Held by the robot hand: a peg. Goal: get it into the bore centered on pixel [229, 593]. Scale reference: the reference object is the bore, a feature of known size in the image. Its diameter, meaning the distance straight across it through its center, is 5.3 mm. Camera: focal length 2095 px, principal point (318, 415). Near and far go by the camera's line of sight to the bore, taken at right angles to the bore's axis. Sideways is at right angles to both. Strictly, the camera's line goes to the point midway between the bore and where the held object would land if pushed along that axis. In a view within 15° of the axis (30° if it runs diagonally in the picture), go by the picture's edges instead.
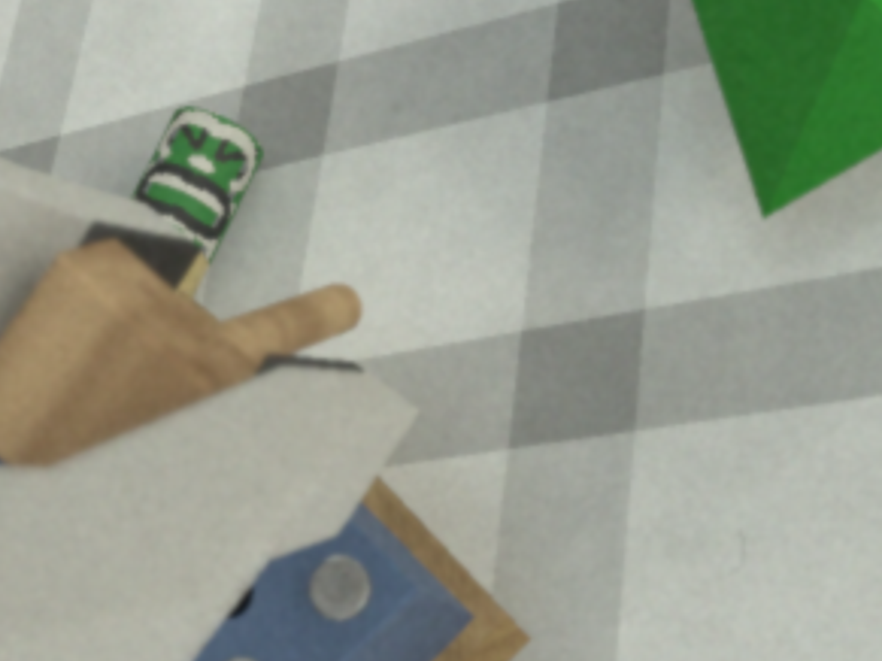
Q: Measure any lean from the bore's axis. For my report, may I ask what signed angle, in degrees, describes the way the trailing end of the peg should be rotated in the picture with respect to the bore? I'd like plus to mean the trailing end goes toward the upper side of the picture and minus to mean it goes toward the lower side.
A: +21.2°

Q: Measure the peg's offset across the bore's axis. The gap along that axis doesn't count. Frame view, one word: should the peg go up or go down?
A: down

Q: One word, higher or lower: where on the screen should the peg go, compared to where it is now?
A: lower
